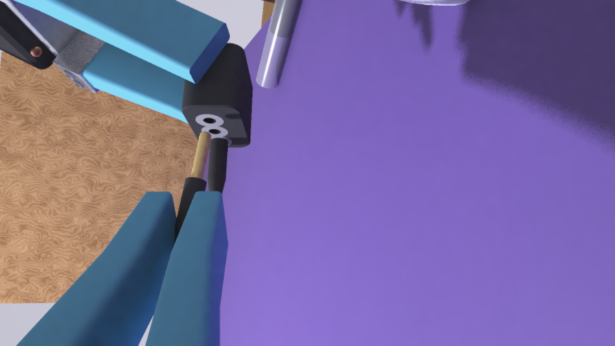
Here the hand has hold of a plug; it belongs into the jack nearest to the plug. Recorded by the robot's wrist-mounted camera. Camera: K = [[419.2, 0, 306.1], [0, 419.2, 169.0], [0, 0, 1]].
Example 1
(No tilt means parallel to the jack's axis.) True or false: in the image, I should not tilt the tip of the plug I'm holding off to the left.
False
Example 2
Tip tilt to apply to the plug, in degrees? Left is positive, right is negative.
+6°
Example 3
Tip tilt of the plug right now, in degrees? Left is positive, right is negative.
-6°
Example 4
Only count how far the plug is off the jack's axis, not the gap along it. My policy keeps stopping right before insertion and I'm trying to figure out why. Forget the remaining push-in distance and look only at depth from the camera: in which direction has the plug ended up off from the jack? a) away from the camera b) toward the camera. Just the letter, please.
b
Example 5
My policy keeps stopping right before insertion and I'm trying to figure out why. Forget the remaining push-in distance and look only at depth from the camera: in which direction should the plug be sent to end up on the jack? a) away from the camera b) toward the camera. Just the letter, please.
a
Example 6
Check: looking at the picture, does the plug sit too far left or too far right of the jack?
Too far left
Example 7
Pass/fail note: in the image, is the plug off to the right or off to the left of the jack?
Off to the left
